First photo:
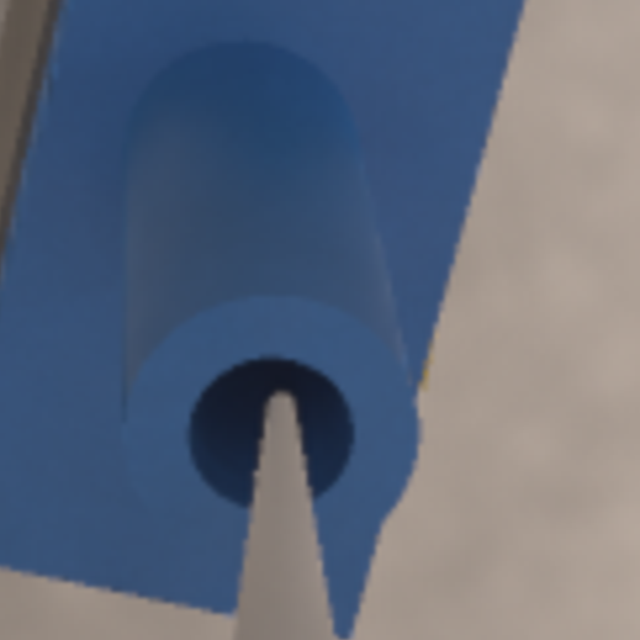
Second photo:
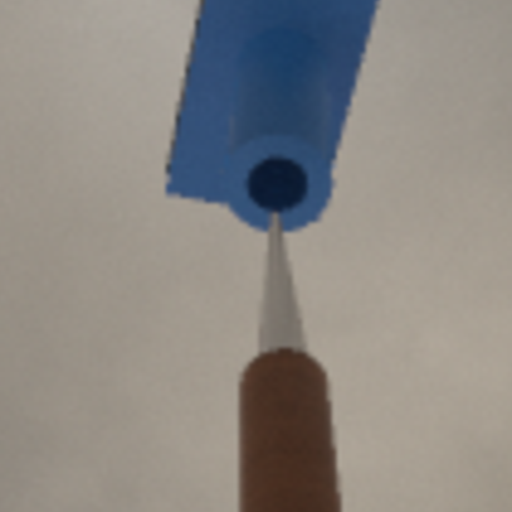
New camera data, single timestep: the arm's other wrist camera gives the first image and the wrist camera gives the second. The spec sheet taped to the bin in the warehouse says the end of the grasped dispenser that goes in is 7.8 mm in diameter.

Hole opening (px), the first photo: (271, 435)
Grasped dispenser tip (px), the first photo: (280, 405)
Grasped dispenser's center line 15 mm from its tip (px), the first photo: (282, 508)
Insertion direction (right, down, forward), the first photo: [0.00, -0.31, 0.95]
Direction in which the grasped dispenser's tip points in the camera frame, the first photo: [0.04, -0.33, 0.94]
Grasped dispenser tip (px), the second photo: (275, 216)
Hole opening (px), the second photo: (277, 184)
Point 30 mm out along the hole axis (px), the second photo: (274, 270)
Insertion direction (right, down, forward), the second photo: [0.00, -0.66, 0.75]
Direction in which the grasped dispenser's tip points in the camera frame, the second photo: [-0.04, -0.64, 0.77]
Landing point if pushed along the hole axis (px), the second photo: (275, 204)
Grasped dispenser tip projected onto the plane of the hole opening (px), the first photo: (277, 378)
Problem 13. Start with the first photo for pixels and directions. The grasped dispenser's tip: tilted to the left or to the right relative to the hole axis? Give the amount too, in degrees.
2.4 degrees right
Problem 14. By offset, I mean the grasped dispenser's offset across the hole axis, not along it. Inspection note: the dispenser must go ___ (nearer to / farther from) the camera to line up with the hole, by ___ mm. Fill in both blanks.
Farther from, 3.8 mm
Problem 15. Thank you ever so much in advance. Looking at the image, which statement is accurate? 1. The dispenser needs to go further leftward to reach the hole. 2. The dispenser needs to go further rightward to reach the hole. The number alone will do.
1
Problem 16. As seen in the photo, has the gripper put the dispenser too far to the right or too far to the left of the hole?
It has put it too far to the right.
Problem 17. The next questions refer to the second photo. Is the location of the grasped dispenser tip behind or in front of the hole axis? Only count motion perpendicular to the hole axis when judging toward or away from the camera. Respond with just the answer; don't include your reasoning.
Behind
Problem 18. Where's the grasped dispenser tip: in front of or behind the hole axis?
Behind
